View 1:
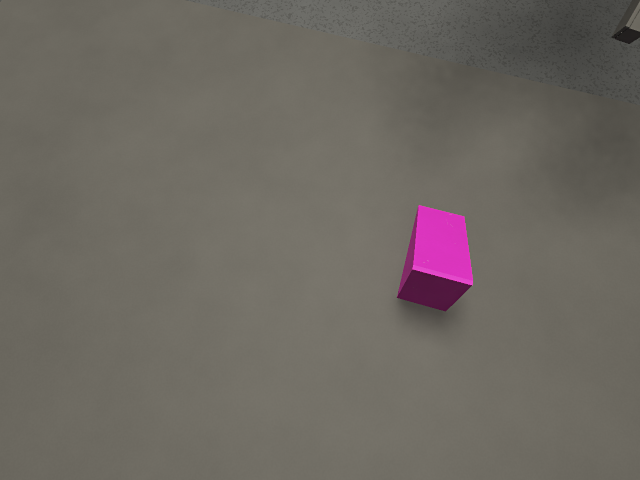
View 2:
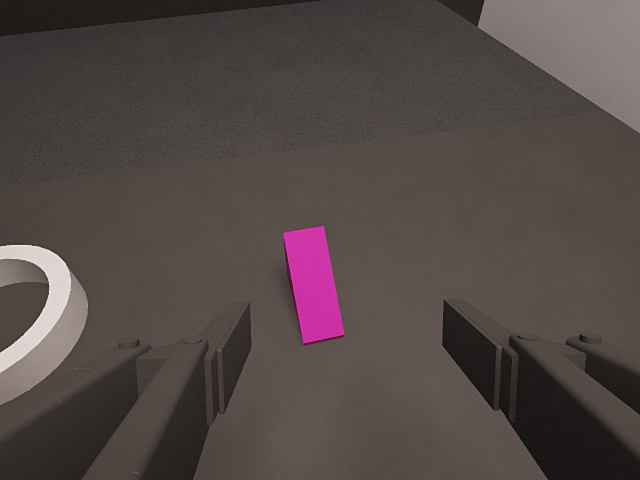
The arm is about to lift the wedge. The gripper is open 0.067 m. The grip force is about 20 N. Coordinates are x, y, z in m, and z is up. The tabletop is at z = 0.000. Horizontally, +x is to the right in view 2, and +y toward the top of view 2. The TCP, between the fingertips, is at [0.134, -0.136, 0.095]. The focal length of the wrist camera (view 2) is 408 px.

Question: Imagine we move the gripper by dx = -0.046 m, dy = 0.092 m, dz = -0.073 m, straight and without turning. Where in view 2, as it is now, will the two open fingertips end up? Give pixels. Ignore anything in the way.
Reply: [210, 257] and [315, 256]

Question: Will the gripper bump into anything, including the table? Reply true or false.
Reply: true

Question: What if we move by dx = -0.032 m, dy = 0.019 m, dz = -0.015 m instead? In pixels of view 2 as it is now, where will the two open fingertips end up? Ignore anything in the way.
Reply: [182, 303] and [347, 301]

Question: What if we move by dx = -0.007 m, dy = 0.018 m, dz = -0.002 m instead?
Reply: [239, 285] and [414, 283]

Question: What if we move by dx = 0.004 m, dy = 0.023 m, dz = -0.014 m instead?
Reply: [272, 292] and [434, 290]
